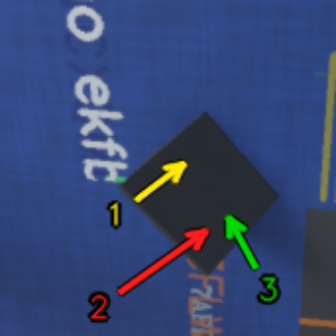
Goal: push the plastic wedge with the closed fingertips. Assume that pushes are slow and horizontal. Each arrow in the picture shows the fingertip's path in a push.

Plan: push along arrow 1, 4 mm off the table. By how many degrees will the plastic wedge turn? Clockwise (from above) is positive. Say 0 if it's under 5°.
38
